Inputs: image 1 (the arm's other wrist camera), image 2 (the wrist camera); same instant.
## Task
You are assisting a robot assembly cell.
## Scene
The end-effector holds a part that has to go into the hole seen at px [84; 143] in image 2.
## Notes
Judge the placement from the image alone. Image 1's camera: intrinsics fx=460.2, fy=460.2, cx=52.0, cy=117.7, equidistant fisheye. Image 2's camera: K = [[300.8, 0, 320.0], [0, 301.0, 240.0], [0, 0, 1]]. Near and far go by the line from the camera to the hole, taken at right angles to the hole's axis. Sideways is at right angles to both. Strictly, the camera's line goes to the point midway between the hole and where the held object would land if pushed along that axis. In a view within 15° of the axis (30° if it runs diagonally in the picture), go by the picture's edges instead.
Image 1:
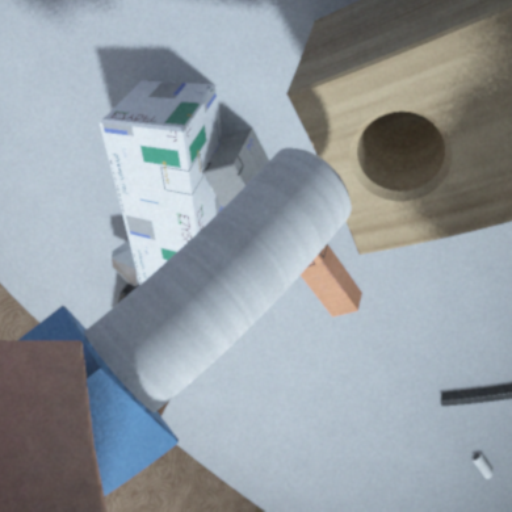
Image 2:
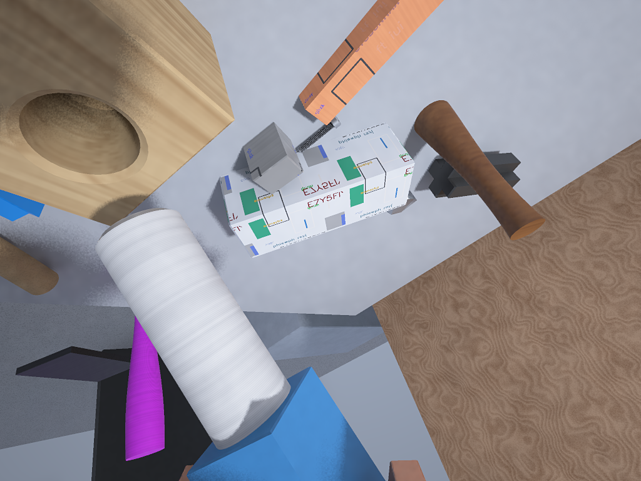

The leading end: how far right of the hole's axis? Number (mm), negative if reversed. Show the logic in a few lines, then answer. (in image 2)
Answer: Leading end at [138, 227], hole at [84, 143]
Gap along the axis ≈ 14.0 mm
Pushed straight in, it lands at [137, 195]
Its miss has a component of 55.8 px right
Scale that way ≈ 4.04 px/mm
Offset = 55.8 / 4.04 = 13.8 mm
Answer: +13.8
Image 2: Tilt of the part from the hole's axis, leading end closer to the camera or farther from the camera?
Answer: closer
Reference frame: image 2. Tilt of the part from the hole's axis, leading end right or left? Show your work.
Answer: Leading end at [138, 227]
50 mm back along its center line: [224, 365]
If it were straight, that would be at [138, 400]
The difference has a component of 95.6 px right
At about 4.16 px/mm, that's 95.6 / 4.16 = 23.0 mm
Its rear end leans asin(23.0 / 50) = 27° that way, so its leading end points left
Answer: left
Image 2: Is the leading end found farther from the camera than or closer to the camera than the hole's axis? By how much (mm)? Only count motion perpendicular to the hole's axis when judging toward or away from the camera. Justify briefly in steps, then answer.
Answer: Image 2: leading end at [138, 227], hole at [84, 143]
Image 1: leading end at [316, 180], hole at [400, 157]
Let g be the gap along the axis, d the offset away from image 2's camera, and s the offset to the right in image 2
s ≈ 13.8 mm
In image 2 it looks 21.2 mm out along the axis: 0.63 g + 0.77 d - 0.08 s = 21.2
In image 1 it looks 6.3 mm out along the axis: 0.57 g - 0.57 d + 0.59 s = 6.3
Solving: g = 14.2 mm, d = 17.4 mm
Answer: farther, 17.4 mm
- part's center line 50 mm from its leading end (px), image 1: [176, 324]
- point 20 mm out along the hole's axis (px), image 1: [398, 206]
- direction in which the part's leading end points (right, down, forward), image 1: [0.77, -0.62, 0.16]
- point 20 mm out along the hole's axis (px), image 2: [77, 196]
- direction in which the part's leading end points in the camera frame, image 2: [-0.56, -0.83, 0.06]
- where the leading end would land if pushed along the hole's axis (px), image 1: [324, 149]
